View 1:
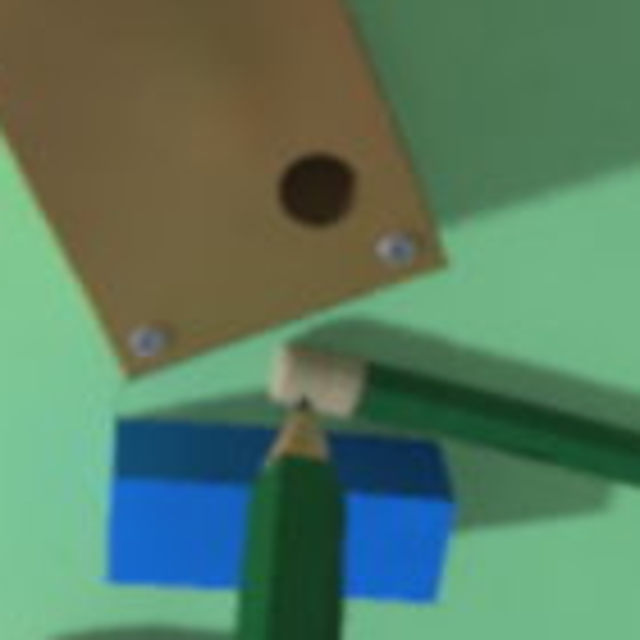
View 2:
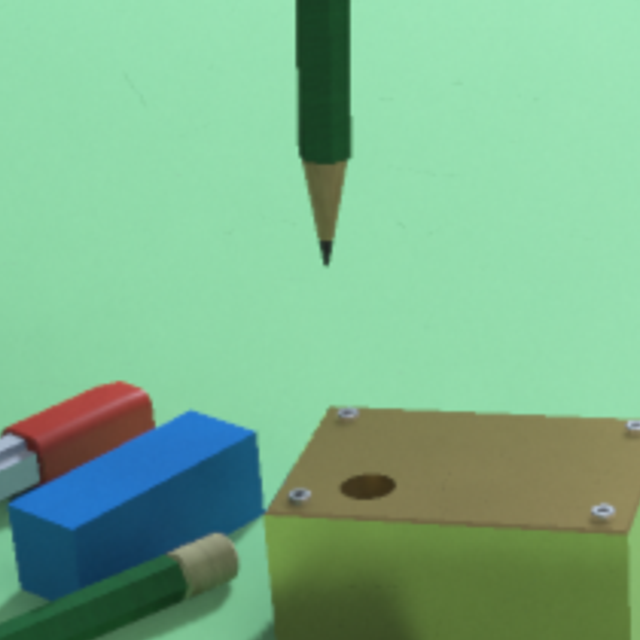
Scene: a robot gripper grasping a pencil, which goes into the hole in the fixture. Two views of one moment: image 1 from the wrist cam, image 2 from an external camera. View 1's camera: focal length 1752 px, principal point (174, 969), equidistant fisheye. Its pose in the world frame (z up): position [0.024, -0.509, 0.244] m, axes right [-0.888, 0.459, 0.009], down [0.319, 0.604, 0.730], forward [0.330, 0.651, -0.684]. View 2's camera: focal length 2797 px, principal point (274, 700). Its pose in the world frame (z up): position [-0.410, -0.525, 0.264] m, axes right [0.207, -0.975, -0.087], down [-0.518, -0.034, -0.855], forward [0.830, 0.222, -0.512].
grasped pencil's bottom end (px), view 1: (304, 399)
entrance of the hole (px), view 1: (318, 190)
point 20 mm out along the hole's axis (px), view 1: (332, 251)
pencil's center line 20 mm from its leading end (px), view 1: (298, 492)
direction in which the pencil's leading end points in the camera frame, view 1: [0.09, -0.73, 0.68]
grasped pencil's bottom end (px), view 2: (326, 265)
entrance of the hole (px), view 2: (367, 486)
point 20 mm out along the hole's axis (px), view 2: (360, 388)
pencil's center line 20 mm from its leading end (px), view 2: (324, 156)
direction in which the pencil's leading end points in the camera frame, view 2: [0.02, 0.89, 0.45]
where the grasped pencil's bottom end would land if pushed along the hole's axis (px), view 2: (343, 466)
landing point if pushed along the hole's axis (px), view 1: (282, 254)

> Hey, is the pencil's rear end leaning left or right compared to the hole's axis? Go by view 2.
right

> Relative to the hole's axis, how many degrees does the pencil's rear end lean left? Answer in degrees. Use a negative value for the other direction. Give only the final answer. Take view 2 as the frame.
-4

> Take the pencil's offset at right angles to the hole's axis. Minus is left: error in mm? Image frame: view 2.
-4.3 mm

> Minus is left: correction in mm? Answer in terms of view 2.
4.3 mm

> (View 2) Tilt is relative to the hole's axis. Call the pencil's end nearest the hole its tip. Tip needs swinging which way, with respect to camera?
Away from the camera.

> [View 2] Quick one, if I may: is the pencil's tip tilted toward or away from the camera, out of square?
Toward

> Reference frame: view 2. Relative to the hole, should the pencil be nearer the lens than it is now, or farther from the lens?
Nearer

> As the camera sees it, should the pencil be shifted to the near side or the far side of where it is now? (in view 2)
the near side
